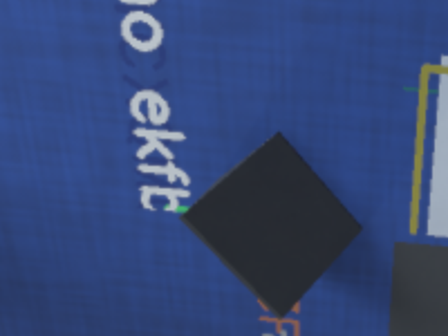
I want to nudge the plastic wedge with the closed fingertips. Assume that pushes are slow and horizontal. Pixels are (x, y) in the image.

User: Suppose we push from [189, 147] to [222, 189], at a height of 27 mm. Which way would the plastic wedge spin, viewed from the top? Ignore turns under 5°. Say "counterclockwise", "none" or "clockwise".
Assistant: none
